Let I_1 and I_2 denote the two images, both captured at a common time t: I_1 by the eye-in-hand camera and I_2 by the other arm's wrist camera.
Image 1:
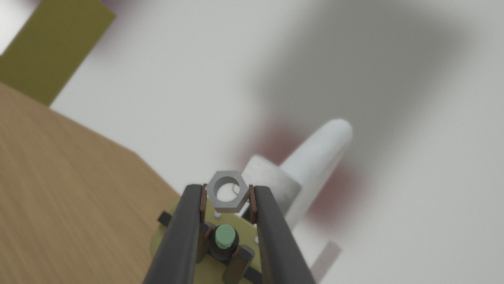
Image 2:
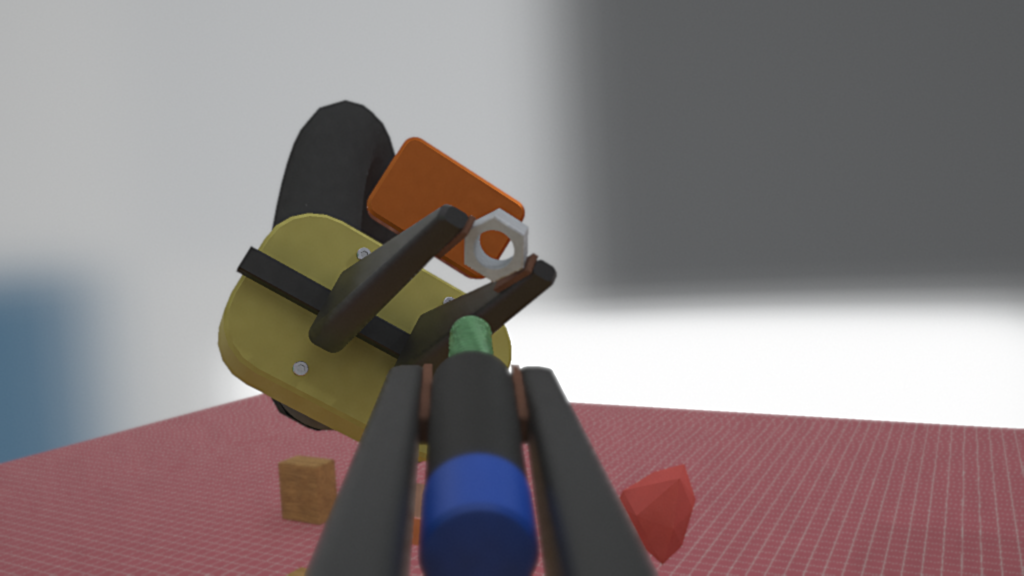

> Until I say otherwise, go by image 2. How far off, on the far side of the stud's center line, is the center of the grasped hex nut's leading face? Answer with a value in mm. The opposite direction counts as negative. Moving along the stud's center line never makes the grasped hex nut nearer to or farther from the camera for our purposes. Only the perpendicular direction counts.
-9.2
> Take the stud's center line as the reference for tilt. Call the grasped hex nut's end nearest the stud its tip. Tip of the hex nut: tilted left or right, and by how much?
Left by 13.0°
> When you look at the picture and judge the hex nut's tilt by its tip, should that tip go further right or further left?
The tip should go further right.
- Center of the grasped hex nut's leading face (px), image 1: [229, 195]
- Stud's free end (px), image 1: [225, 234]
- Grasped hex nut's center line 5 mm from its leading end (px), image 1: [227, 190]
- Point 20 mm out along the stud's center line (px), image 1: [226, 228]
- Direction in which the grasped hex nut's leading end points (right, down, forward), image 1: [0.10, 0.44, 0.89]
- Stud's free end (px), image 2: [470, 334]
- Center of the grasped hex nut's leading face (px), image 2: [493, 250]
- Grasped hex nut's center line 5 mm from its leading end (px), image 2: [497, 243]
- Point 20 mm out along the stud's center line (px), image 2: [469, 298]
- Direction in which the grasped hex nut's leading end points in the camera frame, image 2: [-0.16, 0.34, -0.93]
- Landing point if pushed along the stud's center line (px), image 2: [498, 285]
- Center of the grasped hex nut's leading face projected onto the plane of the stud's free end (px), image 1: [227, 206]
